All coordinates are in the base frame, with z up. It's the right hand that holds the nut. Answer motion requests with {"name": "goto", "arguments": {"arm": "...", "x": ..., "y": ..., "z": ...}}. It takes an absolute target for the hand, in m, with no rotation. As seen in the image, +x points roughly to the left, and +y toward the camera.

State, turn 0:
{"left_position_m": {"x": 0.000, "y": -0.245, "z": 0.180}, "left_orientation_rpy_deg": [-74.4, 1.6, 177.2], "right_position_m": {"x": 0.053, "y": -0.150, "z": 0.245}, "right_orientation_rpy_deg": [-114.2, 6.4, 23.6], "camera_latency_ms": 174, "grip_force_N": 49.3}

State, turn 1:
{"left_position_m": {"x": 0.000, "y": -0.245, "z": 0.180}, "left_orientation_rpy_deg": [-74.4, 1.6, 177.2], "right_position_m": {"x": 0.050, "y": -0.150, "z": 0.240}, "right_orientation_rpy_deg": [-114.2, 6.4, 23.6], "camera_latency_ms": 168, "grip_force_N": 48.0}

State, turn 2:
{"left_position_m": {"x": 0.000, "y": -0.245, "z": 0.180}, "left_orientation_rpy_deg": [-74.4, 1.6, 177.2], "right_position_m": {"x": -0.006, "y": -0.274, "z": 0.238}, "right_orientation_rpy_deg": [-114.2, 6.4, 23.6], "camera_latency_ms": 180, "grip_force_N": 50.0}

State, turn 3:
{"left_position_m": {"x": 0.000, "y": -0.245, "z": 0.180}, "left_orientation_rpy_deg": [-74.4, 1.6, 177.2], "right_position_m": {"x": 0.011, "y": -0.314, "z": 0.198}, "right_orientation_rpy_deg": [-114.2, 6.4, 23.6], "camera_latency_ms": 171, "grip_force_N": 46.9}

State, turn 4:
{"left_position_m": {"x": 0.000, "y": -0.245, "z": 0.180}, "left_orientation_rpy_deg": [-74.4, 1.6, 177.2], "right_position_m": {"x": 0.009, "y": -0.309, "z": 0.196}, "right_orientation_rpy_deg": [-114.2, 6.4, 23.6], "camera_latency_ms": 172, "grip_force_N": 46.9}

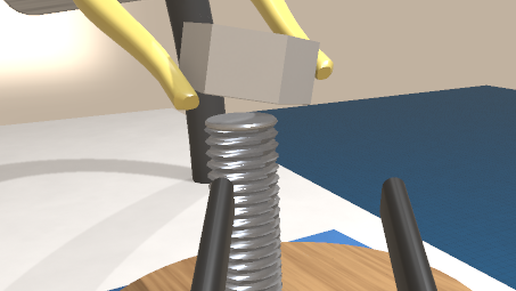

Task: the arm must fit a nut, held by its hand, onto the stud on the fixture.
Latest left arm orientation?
[-74.4, 1.6, 177.2]
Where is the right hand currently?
{"x": 0.009, "y": -0.309, "z": 0.196}
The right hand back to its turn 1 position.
{"name": "goto", "arguments": {"arm": "right", "x": 0.050, "y": -0.150, "z": 0.240}}
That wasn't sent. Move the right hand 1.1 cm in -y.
{"name": "goto", "arguments": {"arm": "right", "x": 0.009, "y": -0.320, "z": 0.196}}
